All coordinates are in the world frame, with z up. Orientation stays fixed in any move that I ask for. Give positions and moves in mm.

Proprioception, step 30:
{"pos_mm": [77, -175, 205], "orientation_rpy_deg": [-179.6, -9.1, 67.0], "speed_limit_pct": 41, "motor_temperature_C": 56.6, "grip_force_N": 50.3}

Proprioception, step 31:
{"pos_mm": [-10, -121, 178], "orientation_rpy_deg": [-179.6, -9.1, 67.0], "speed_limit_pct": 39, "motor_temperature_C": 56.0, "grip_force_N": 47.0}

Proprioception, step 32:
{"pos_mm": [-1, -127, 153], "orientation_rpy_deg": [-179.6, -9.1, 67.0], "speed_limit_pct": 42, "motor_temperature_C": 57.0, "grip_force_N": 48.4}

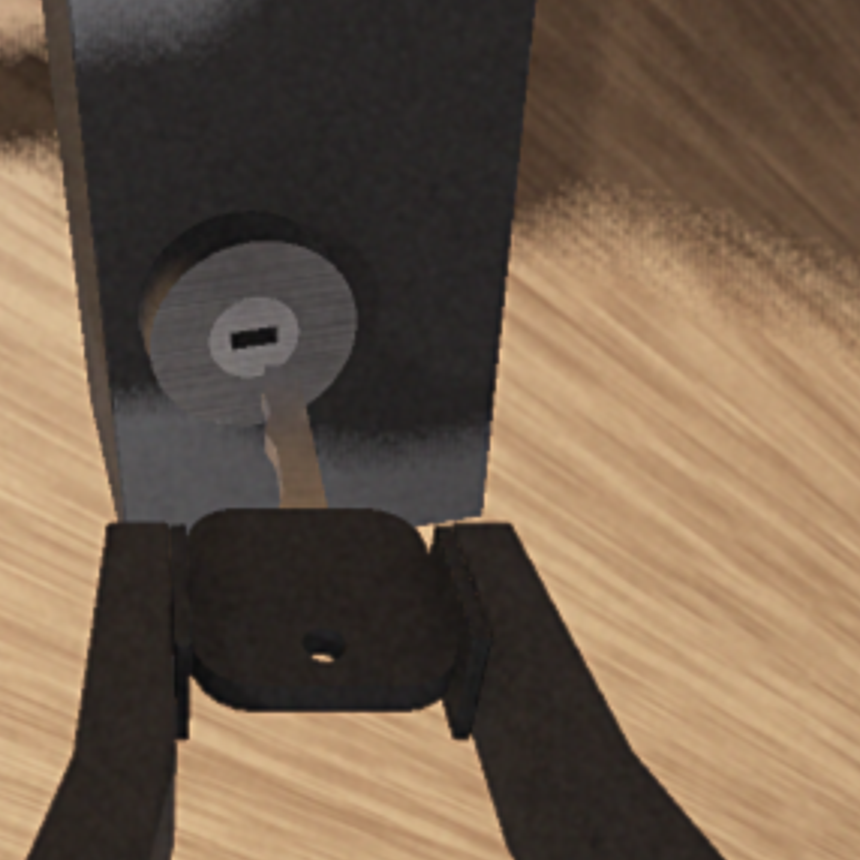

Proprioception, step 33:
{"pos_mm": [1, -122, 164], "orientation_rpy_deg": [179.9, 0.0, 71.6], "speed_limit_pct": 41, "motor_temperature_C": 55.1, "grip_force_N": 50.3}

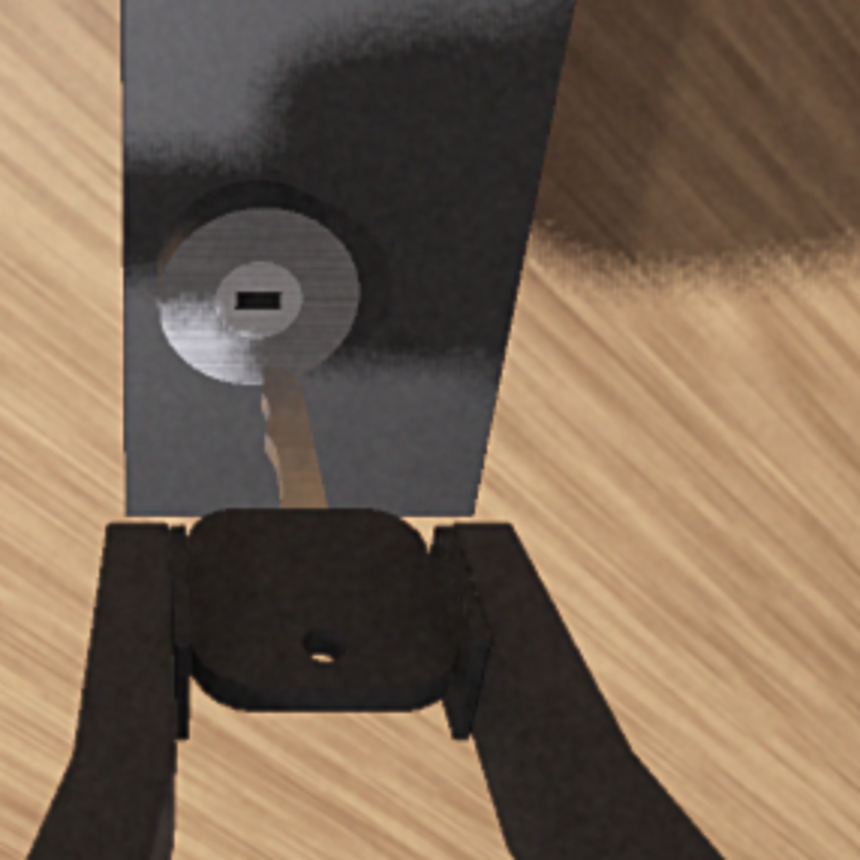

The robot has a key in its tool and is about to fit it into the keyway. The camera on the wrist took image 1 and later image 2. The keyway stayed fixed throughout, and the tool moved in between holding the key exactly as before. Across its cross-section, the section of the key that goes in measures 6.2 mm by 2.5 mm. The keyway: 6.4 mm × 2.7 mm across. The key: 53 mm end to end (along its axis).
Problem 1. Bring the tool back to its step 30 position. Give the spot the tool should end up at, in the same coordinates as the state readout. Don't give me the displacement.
[77, -175, 205]
